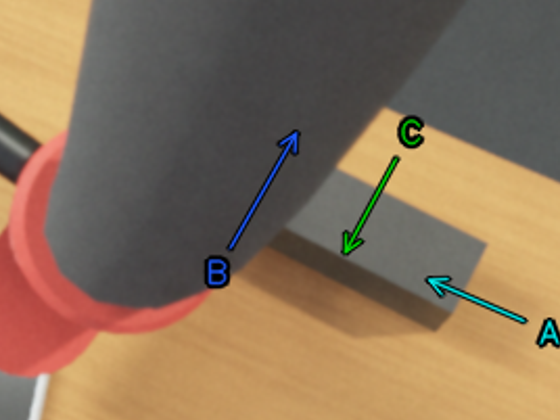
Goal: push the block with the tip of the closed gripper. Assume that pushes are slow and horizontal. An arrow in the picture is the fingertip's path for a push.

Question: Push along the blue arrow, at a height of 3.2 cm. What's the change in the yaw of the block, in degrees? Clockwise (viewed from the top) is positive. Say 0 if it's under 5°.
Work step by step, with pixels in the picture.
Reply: The push goes from (230, 248) to (295, 133).
In the picture, it goes mostly up.
The center of mass is at (360, 240). Projected to the push's height, it's at (361, 234).
The push's line passes left of the center of mass.
Pushing up, left of the center of mass, turns it clockwise.
Answer: 44
